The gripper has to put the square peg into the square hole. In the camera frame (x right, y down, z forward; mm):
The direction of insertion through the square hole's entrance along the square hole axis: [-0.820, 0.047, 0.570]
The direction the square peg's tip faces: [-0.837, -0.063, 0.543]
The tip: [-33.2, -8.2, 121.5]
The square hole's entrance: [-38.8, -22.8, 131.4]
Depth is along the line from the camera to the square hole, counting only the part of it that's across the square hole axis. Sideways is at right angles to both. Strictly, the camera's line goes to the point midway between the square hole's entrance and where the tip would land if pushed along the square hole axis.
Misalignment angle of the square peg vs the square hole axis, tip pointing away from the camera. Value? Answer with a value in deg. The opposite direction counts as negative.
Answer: 0

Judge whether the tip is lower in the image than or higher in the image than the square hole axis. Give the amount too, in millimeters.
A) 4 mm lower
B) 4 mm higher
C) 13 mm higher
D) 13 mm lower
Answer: D

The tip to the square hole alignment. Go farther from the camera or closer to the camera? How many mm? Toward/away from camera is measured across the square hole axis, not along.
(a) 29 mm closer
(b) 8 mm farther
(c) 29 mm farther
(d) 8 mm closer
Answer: b

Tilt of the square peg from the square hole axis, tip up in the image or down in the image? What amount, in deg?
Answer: Up, 7°
